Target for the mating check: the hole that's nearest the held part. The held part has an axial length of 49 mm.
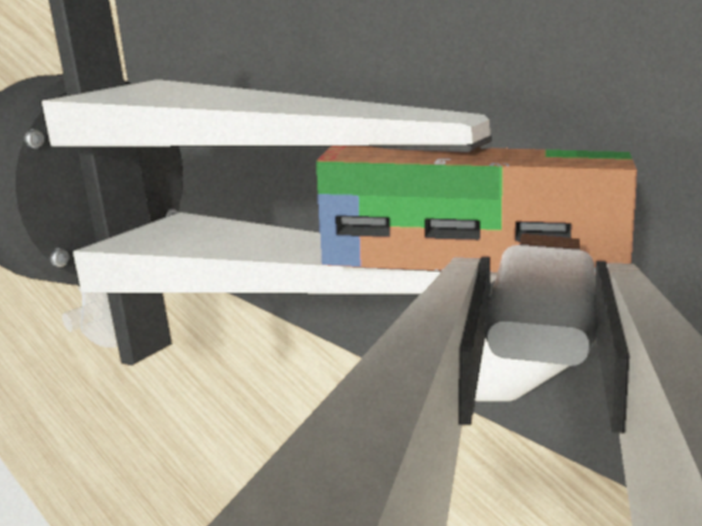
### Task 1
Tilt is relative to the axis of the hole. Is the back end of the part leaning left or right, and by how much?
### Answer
Left, 3°
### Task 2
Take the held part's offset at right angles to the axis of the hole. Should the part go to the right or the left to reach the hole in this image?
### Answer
The left
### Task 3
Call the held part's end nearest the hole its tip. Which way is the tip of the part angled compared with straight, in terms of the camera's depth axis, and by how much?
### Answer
Away from the camera, 3°
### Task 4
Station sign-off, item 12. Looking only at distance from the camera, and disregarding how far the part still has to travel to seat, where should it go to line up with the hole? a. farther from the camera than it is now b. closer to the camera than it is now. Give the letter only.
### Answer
a
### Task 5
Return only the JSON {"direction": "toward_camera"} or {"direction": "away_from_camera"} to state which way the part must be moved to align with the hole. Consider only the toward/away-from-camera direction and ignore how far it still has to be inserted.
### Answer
{"direction": "away_from_camera"}
